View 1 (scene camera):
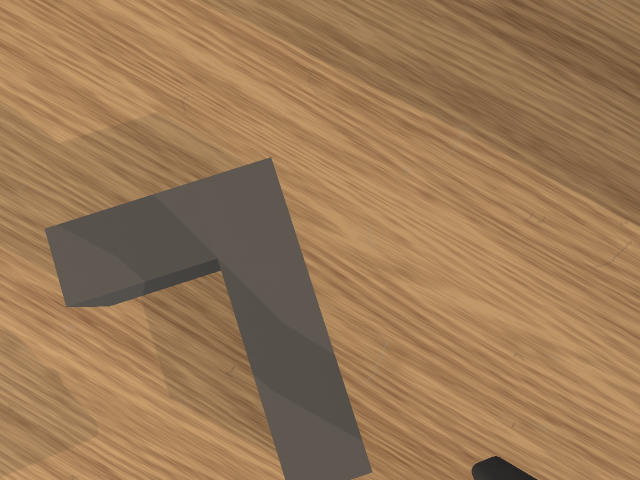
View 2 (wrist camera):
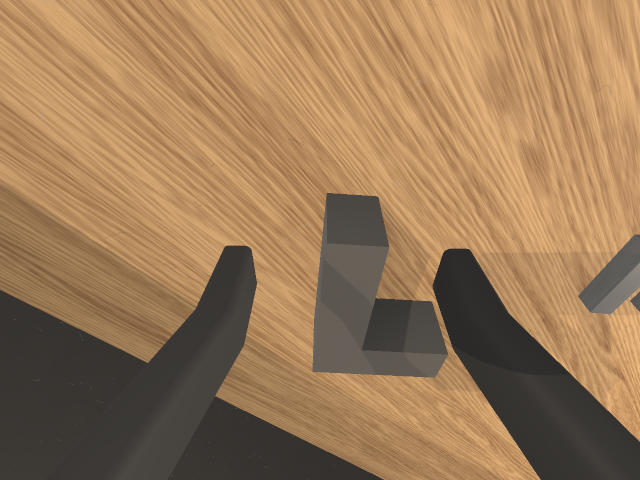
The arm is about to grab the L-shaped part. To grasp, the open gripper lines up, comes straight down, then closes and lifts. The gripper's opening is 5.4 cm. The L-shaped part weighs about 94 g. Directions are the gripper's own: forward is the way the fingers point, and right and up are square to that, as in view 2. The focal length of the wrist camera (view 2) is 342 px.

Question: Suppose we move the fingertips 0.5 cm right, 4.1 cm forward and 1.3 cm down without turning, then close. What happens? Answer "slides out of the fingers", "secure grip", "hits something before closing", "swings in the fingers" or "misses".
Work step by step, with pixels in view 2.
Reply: Open fingertips: (285, 220) and (417, 222)
Their height above the table: 1.6 cm
Way in: clear.
The fingers overlap it by 1.8 cm from their tips.
Width at the pads: 2.2 cm
Once gripped, the pads press on it head-on.
Weight: about 94 g
Center of mass: (360, 307), 5.4 cm horizontally from the middle of where it's gripped
The pads can hold that.
Answer: secure grip
